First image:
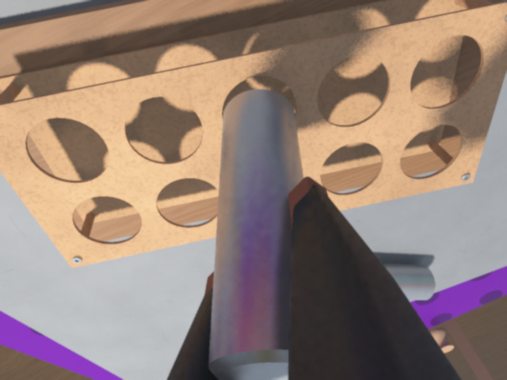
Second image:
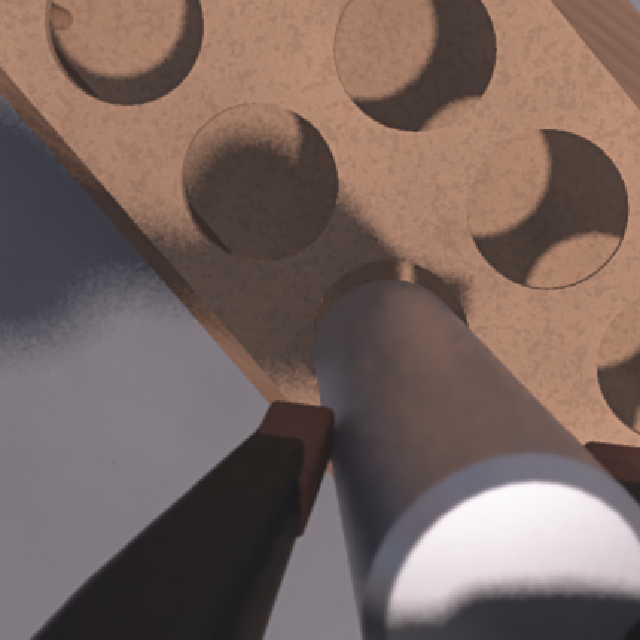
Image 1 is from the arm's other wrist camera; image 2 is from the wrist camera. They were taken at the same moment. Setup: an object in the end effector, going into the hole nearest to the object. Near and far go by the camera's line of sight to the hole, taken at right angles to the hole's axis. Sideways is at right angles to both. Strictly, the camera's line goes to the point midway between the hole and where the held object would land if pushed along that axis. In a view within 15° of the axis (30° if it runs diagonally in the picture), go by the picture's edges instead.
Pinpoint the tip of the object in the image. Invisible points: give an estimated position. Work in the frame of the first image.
(258, 116)

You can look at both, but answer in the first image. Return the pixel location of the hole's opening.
(259, 113)

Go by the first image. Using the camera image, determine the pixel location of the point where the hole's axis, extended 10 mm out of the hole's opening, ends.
(263, 124)

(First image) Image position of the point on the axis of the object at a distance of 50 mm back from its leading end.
(262, 218)

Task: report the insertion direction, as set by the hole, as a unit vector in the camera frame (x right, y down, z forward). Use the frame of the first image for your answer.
[-0.15, -0.61, 0.78]

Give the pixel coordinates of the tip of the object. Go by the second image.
(387, 350)

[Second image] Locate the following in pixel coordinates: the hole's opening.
(390, 338)

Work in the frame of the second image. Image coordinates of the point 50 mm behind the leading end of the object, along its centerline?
(434, 441)

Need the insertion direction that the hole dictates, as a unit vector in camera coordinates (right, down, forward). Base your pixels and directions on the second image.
[0.04, -0.11, 0.99]

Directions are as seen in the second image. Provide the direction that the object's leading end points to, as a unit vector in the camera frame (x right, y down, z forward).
[-0.21, -0.11, 0.97]

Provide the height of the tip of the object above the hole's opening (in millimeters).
4.4 mm

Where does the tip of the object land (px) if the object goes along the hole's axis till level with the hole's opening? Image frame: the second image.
(390, 344)

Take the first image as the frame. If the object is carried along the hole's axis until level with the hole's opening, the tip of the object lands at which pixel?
(257, 111)

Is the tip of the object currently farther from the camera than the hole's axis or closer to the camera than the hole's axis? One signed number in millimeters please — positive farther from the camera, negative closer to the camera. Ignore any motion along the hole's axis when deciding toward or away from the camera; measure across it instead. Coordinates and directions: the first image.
-1.1

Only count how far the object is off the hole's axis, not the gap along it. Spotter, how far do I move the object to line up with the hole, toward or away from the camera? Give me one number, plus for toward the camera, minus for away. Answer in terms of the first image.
-1.1 mm

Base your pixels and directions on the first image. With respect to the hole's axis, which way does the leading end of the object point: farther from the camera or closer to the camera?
closer

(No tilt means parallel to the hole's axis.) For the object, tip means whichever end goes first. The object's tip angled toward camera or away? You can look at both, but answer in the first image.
toward

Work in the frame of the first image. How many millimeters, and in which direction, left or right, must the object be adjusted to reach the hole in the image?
0.8 mm, right

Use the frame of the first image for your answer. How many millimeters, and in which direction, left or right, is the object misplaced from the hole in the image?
0.8 mm, left

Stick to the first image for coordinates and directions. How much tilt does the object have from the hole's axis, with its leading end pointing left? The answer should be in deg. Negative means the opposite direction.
-11

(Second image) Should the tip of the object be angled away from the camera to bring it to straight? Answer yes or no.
no

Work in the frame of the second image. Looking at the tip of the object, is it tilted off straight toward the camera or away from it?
Away
